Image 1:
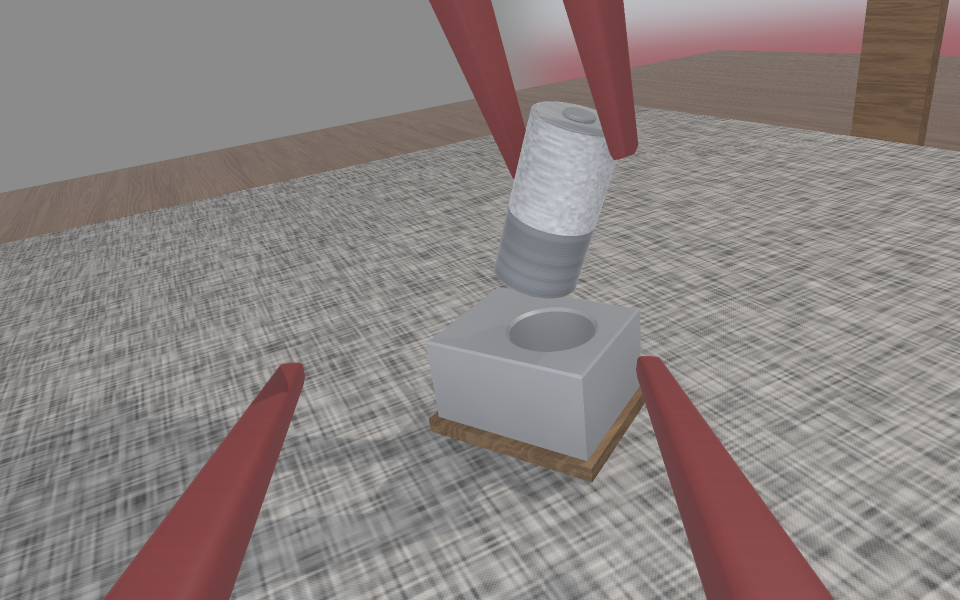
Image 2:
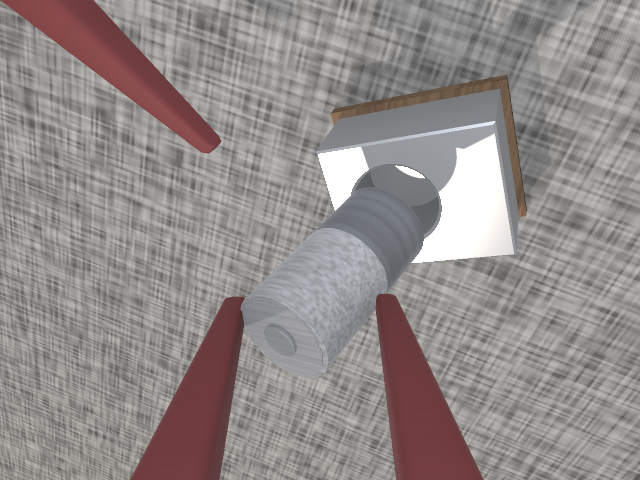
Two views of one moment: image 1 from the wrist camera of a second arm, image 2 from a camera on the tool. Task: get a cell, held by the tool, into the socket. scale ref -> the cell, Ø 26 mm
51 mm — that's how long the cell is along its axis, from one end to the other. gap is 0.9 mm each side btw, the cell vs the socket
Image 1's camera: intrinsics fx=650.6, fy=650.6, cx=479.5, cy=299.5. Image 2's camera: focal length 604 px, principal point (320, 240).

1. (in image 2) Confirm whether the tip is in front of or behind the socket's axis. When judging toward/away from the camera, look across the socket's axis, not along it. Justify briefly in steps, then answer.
Image 2: tip at (383, 225), socket at (395, 206)
Image 1: tip at (535, 275), socket at (551, 328)
Let g be the gap along the axis, d the offset away from image 2's camera, and s the offset to the right in image 2
s ≈ -1.1 mm
In image 2 it looks 6.2 mm out along the axis: 0.5 g + 0.87 d = 6.2
In image 1 it looks 16.6 mm out along the axis: 0.88 g + 0.23 d + 0.42 s = 16.6
Solving: g = 20.6 mm, d = -4.7 mm
So: in front
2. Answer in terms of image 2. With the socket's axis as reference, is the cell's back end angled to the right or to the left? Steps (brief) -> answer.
Tip at (383, 225)
50 mm back along its center line: (281, 338)
If it were straight, that would be at (340, 336)
The difference has a component of 55.1 px to the left
At about 4.32 px/mm, that's 55.1 / 4.32 = 12.8 mm
Its back end leans asin(12.8 / 50) = 15° that way, so its tip points to the right
So: left
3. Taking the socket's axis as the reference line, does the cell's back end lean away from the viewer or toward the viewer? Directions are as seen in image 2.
away
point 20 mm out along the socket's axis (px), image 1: (546, 272)
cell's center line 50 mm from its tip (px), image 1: (578, 117)
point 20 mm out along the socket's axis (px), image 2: (382, 238)
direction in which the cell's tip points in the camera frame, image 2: [0.55, -0.56, 0.62]
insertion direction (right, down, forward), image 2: [0.28, -0.52, 0.81]
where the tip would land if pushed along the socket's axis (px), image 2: (396, 192)
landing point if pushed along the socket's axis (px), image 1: (540, 334)
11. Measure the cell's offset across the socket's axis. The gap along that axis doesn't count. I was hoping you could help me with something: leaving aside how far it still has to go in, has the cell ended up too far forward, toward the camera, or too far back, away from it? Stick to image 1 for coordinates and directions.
forward
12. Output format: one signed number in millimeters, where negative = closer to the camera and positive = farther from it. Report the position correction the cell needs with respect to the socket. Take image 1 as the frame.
3.3
